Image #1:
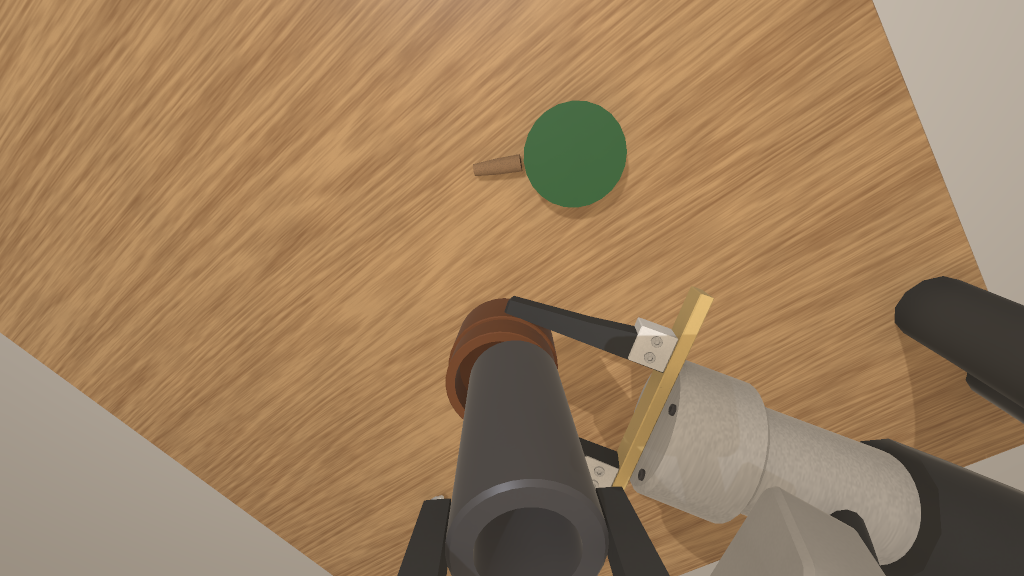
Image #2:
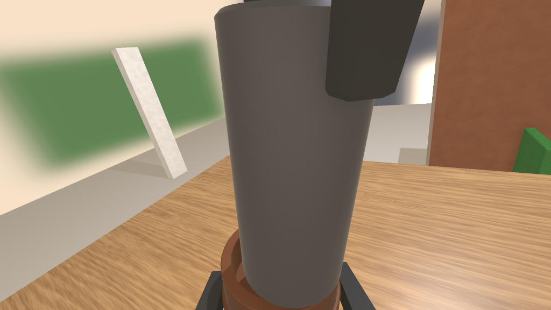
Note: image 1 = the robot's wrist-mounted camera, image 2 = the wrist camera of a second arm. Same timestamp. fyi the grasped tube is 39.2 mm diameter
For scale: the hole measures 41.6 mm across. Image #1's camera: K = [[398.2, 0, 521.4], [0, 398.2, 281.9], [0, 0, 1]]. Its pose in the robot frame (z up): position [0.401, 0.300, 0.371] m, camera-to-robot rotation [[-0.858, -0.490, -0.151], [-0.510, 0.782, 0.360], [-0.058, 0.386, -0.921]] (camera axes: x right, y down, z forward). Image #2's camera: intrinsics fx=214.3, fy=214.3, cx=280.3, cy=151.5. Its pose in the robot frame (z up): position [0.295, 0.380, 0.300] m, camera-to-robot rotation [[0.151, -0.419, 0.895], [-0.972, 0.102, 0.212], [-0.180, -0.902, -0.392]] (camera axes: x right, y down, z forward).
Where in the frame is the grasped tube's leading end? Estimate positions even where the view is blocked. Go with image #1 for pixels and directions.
[514, 382]

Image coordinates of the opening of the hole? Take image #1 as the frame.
[501, 384]

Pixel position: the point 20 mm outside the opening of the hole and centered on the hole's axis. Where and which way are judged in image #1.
[499, 409]

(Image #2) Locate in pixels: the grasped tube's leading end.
[291, 255]

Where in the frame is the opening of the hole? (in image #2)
[280, 251]

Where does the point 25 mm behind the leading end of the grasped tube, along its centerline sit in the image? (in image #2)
[293, 207]

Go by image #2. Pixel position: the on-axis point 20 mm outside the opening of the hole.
[279, 213]

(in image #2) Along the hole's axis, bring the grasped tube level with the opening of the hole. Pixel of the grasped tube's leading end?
[291, 259]

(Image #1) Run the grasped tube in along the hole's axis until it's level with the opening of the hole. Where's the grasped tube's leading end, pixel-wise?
[514, 379]

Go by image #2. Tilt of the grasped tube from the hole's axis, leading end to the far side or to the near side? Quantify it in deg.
2.8° to the far side

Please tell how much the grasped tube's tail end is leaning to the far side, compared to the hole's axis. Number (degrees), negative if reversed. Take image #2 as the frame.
-2.8

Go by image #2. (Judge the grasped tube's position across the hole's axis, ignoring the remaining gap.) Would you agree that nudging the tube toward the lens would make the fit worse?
Yes

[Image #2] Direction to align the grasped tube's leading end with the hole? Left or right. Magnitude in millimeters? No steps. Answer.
4.6 mm left

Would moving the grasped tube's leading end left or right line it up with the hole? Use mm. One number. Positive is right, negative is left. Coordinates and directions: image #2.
-4.6

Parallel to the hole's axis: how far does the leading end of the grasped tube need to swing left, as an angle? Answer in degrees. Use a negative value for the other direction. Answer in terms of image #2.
-1.1
